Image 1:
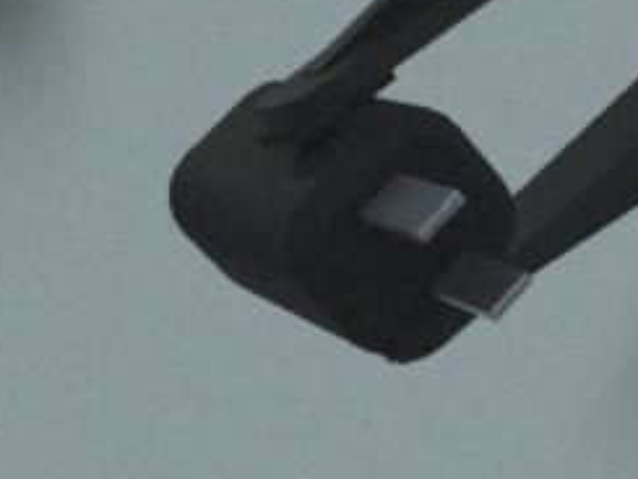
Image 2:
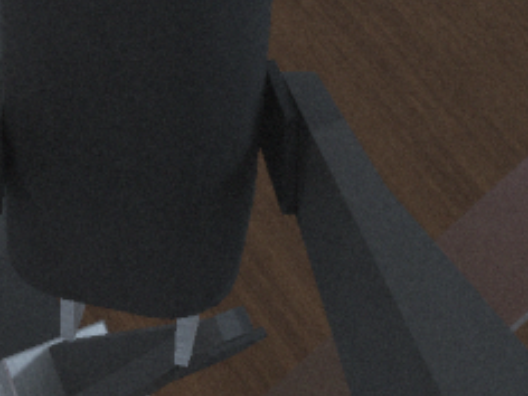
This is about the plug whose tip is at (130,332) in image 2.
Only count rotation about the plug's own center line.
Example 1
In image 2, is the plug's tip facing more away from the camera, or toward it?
Away
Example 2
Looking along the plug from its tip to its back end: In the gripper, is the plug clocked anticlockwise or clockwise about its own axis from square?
Anticlockwise
